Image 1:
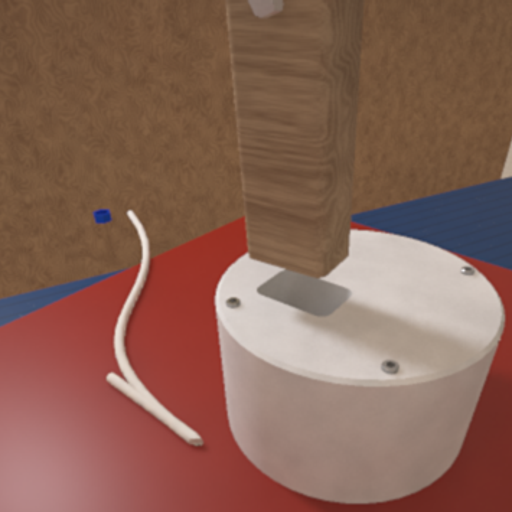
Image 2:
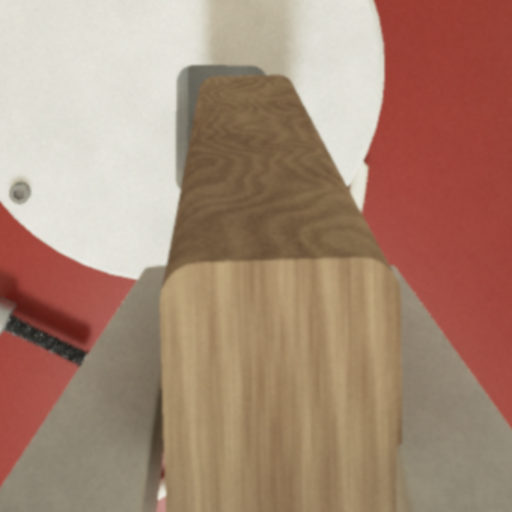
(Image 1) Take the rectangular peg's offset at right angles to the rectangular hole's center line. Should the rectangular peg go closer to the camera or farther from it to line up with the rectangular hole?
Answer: Farther
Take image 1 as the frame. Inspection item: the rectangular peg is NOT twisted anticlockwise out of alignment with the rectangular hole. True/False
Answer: False
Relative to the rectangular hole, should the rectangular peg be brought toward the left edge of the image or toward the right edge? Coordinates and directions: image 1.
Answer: It should be brought toward the right edge.
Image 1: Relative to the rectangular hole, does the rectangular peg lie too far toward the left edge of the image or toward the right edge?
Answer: It lies too far toward the left edge.
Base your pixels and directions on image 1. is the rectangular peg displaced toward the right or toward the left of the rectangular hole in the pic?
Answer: toward the left
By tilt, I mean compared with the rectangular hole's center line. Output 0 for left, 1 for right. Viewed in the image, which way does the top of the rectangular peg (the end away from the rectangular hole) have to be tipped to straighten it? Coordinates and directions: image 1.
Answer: 1
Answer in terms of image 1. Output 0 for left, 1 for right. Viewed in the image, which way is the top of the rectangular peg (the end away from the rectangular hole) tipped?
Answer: 0
